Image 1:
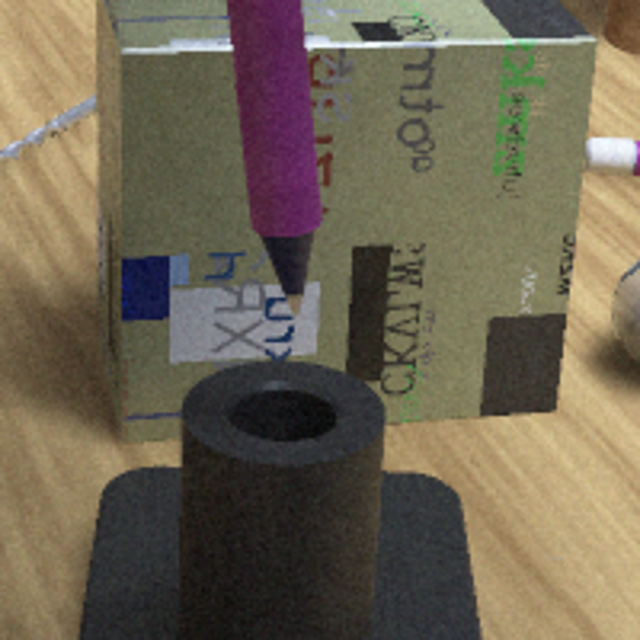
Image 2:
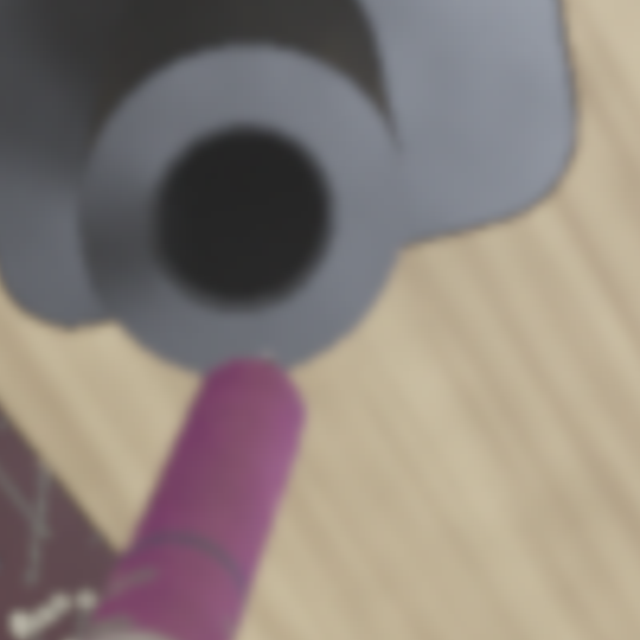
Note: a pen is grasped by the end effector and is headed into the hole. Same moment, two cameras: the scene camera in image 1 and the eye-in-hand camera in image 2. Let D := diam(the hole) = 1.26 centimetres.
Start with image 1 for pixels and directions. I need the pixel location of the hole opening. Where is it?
(284, 410)
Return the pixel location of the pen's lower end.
(296, 313)
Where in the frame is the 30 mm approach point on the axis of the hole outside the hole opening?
(293, 181)
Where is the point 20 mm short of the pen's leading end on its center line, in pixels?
(279, 149)
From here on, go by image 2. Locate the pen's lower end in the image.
(268, 360)
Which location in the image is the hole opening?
(241, 220)
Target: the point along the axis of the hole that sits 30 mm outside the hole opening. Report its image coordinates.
(241, 358)
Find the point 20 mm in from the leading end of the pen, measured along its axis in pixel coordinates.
(229, 464)
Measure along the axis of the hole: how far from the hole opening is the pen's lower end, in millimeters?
15.9 mm
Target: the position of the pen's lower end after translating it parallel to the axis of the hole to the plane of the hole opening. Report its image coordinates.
(266, 288)
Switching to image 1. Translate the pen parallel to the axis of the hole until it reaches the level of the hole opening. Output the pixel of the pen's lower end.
(291, 434)
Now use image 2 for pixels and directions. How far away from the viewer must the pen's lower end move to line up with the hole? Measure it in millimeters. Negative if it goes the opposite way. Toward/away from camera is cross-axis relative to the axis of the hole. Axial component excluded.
-5.2
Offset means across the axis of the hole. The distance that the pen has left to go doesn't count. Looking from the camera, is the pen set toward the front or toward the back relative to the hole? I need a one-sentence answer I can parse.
It is set toward the back.
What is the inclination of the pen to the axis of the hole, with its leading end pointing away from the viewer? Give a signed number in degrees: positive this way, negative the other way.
1
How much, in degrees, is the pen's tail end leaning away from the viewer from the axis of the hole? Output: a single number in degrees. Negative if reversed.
-1
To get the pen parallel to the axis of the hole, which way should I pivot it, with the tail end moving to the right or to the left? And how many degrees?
right, 8°
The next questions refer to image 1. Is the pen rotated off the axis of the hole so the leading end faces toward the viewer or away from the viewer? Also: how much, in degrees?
toward, 2°
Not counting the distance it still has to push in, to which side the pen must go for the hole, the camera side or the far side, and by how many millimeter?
To the far side, 5.4 mm.
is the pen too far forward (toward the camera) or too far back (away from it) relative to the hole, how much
too far forward, 5.4 mm
